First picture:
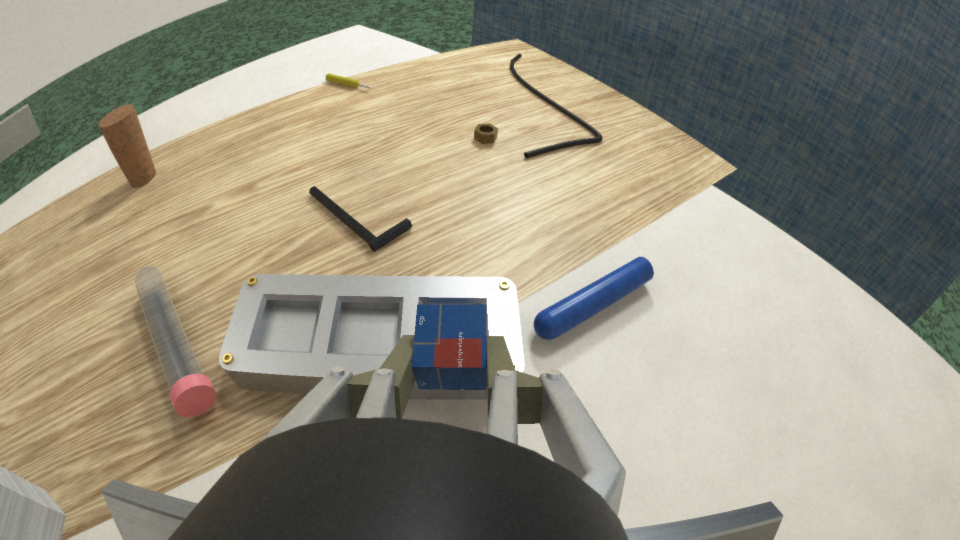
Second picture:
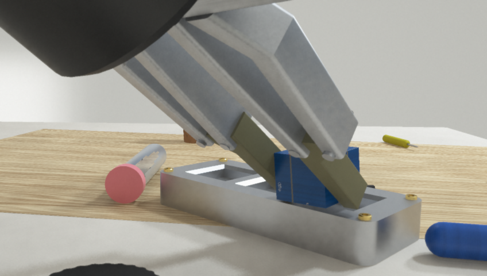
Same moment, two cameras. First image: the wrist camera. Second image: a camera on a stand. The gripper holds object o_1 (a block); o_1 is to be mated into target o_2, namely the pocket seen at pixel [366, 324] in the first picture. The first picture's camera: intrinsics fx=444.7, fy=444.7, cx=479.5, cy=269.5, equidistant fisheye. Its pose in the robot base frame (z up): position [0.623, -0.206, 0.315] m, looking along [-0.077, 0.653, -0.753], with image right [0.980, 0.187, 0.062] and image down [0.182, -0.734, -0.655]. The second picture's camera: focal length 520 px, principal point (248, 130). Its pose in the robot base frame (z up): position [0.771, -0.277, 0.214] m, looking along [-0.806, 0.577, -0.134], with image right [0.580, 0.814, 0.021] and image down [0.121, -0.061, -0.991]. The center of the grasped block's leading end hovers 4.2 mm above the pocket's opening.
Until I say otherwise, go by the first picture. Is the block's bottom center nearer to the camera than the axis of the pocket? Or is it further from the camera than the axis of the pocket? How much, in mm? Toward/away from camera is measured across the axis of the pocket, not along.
nearer, 26 mm
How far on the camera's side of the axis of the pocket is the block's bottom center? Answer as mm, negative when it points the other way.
26
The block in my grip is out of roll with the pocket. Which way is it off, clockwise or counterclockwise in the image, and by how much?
Clockwise, by 2°.
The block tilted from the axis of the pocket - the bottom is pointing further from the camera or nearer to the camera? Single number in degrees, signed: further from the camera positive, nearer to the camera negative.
3
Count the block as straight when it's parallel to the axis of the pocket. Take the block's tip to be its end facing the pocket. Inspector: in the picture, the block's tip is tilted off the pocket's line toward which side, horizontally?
Right
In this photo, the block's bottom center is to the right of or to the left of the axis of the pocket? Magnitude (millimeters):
right, 35 mm
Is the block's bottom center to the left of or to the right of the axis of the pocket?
right
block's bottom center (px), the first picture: (453, 359)
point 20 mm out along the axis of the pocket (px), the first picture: (359, 297)
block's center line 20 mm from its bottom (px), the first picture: (450, 336)
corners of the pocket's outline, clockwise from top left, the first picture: (340, 299), (399, 300), (394, 352), (331, 350)
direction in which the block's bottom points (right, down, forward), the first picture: [0.00, 0.61, 0.79]
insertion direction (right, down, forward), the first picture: [-0.06, 0.65, 0.75]
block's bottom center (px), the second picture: (318, 196)
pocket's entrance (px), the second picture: (277, 183)
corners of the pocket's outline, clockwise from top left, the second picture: (240, 183), (273, 175), (314, 183), (282, 193)
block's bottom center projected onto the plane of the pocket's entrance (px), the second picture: (318, 205)
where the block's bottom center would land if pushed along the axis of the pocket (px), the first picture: (453, 364)
